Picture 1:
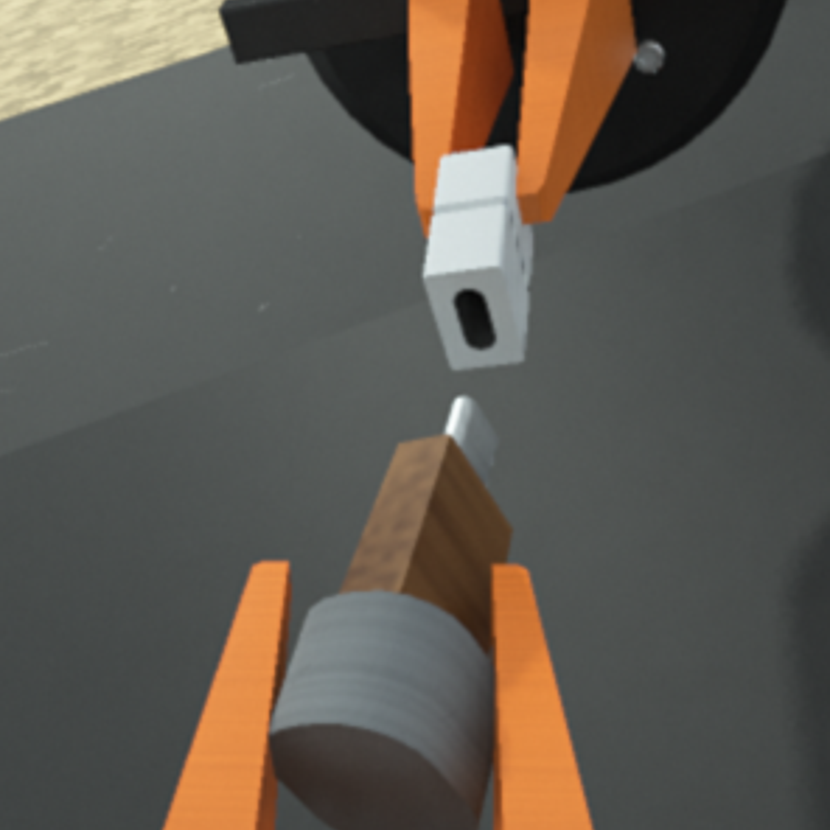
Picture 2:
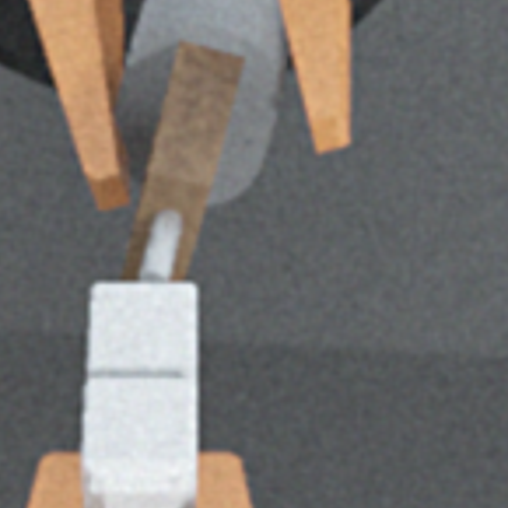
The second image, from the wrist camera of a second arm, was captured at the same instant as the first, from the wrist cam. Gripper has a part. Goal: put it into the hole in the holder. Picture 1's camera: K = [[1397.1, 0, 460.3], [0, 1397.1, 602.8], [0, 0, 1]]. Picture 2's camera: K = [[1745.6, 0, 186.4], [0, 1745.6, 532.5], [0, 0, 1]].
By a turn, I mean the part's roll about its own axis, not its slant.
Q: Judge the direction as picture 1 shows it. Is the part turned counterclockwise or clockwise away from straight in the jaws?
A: counterclockwise
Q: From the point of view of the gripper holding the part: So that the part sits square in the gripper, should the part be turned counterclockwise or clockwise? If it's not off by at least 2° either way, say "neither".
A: clockwise
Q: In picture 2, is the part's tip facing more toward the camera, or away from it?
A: toward
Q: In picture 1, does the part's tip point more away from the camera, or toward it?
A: away
